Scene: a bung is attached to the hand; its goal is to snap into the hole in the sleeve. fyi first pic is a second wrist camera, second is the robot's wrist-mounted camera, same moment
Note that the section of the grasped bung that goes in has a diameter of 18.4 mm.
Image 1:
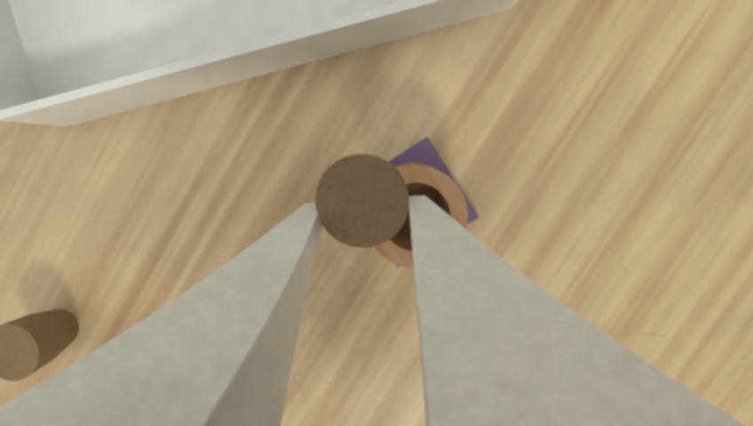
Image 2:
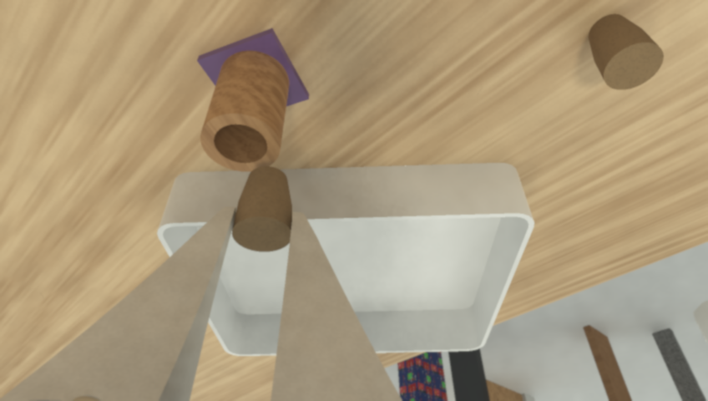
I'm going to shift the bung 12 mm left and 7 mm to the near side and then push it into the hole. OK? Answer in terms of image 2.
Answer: No. Tilt the bung's back end 2° left, pivoting on its leading end. Then make that move, and guide it straight in.
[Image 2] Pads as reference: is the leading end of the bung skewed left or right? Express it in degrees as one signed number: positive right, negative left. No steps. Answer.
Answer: -2
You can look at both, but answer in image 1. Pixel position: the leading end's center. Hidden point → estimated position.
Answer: (373, 191)
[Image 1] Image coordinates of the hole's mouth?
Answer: (415, 217)
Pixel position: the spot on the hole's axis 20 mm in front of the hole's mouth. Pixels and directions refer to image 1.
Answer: (418, 228)
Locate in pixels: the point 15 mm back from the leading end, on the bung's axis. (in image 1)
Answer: (366, 197)
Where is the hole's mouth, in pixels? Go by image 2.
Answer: (240, 144)
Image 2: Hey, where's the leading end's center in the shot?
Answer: (268, 179)
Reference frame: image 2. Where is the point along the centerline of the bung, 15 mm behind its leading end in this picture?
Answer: (264, 211)
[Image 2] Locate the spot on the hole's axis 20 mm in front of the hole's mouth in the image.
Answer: (231, 185)
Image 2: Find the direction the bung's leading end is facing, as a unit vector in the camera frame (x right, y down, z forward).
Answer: [-0.05, -0.75, 0.66]
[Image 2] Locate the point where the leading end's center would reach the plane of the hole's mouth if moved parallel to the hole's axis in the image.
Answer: (270, 163)
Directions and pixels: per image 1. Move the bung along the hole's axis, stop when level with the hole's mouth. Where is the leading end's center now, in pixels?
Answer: (374, 189)
